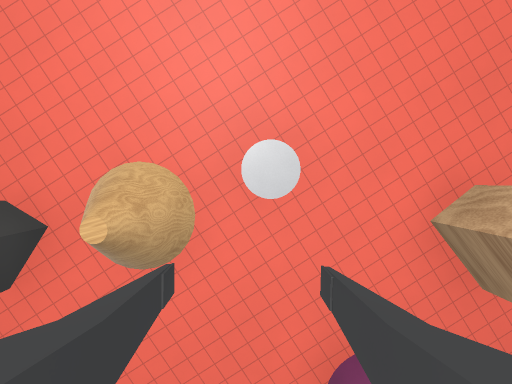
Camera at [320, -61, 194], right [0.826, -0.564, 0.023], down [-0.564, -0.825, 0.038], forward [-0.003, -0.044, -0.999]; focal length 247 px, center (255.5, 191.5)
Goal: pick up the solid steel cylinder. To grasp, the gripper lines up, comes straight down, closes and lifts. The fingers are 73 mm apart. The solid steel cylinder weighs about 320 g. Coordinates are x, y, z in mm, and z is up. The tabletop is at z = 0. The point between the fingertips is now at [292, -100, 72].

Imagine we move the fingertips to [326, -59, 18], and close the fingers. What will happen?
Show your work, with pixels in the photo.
Open fingertips: [203, 174] and [306, 176]
Their height above the table: 18 mm
Way in: clear.
The fingers overlap it by 19 mm from their tips.
Width at the pads: 37 mm
Once gripped, the pads press on it head-on.
Weight: about 320 g
Center of mass: [268, 170], 4 mm horizontally from the middle of where it's gripped
The pads can hold that.
Answer: It's held firmly, and lifts cleanly.

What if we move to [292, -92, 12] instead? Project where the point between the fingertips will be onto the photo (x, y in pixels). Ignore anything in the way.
[242, 238]

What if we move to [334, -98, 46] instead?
[303, 221]

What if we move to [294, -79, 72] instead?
[227, 241]
